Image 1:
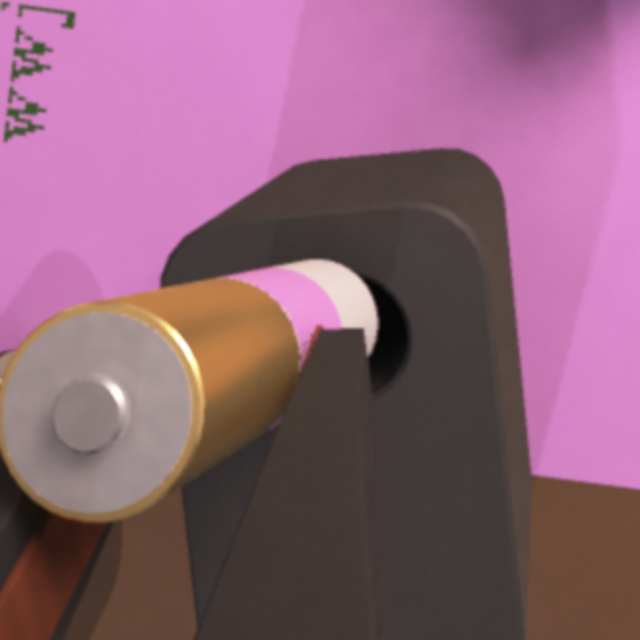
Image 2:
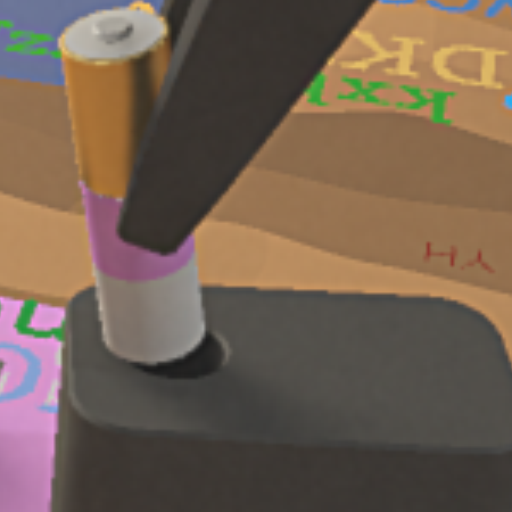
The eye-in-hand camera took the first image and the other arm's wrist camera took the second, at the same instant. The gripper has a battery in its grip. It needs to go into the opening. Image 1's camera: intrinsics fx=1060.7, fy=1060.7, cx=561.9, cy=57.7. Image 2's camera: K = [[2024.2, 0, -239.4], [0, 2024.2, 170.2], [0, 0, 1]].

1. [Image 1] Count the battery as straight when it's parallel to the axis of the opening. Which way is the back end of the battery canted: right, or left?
It's canted left.
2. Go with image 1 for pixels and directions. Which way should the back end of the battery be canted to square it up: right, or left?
It should be canted right.
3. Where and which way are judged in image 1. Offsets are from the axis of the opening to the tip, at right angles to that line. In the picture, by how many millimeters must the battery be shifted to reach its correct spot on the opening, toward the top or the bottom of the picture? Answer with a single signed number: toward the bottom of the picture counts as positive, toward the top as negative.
+3.0 mm
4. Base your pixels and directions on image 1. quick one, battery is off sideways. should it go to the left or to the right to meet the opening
to the right
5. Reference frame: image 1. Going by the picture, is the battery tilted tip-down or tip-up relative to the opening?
tip-down
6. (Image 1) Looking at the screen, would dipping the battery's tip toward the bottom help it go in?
No
